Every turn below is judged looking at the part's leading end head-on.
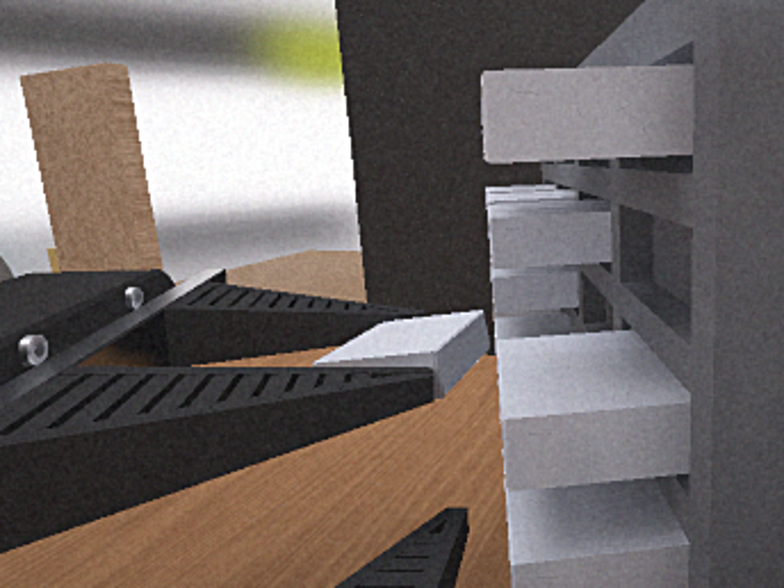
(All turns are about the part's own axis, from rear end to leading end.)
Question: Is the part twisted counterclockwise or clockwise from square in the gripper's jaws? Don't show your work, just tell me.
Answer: Clockwise
